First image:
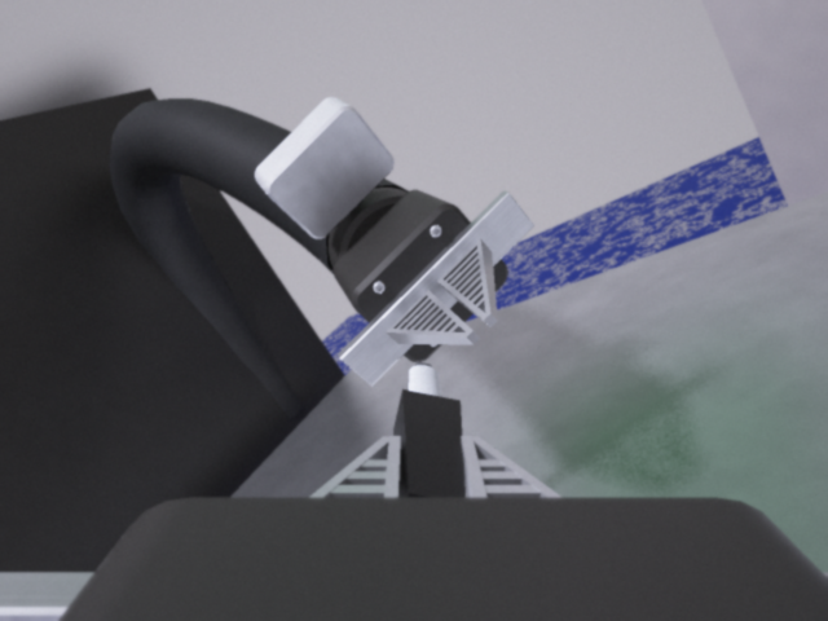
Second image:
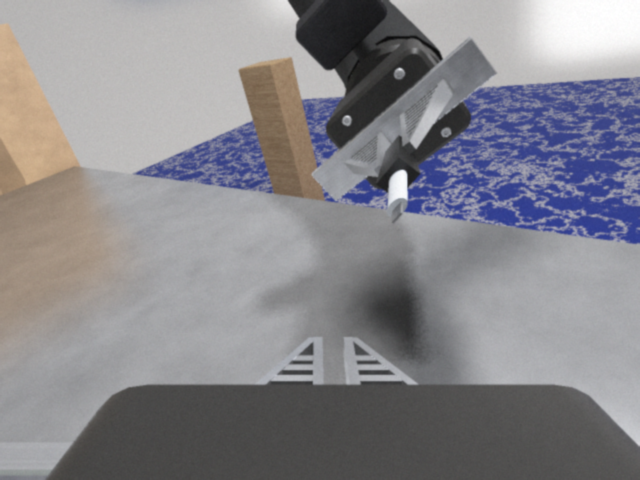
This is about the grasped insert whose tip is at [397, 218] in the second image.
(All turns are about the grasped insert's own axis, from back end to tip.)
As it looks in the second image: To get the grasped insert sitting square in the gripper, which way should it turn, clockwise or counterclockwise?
clockwise
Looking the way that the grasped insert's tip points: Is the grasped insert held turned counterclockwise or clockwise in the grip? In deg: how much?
clockwise, 12°
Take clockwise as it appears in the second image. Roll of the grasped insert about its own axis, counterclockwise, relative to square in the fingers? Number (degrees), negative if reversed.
+12
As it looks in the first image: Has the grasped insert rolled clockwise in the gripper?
yes
